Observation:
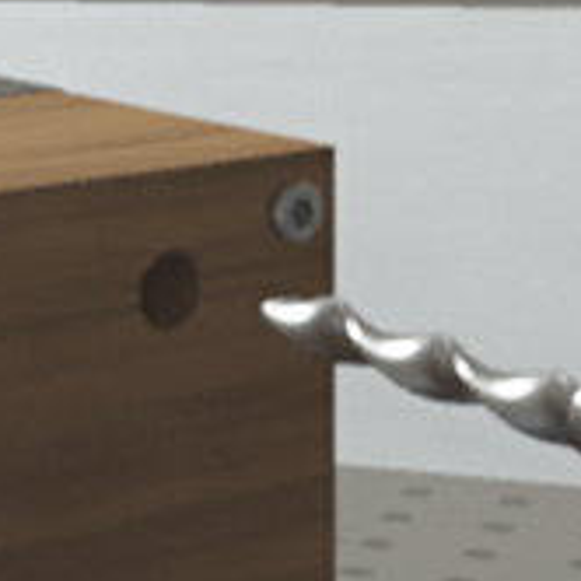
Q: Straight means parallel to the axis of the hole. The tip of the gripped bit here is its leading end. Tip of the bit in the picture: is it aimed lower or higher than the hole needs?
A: higher

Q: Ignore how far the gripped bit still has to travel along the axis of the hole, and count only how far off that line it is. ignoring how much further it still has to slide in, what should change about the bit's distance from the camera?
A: make it closer

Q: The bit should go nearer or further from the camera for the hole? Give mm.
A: Nearer, 2.4 mm.

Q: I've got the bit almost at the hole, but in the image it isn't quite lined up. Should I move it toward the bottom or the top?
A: bottom

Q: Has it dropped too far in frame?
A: No

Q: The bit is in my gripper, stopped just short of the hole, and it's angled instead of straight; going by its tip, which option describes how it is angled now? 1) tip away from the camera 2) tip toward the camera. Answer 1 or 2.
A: 1
